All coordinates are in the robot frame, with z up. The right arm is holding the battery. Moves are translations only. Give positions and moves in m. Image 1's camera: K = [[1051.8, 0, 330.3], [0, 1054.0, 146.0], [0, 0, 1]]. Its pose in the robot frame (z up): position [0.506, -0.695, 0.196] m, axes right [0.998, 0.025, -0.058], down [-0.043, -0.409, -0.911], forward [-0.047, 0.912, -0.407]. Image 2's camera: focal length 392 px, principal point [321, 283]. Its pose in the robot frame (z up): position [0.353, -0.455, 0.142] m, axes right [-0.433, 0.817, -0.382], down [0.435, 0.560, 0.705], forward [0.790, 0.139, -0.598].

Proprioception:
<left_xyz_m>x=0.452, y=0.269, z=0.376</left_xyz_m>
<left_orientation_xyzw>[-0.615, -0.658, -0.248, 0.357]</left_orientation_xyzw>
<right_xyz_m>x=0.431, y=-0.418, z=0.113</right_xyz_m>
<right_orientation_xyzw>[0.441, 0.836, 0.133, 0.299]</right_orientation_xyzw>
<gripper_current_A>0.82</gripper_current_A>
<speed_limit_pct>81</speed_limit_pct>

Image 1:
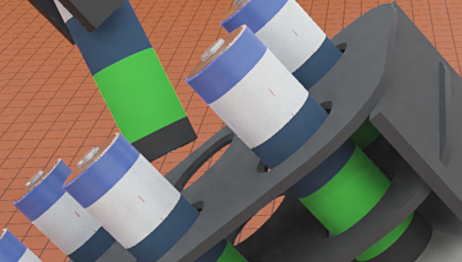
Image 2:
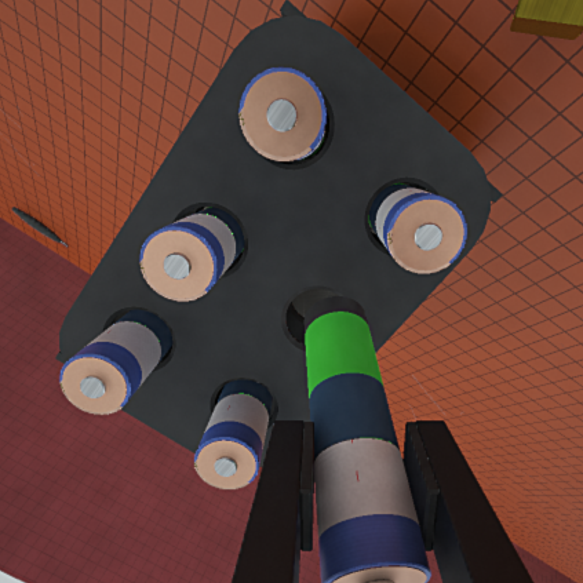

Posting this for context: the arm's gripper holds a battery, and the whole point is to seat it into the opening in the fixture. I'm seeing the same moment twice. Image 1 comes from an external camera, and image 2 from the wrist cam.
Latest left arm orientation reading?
[-0.615, -0.658, -0.248, 0.357]
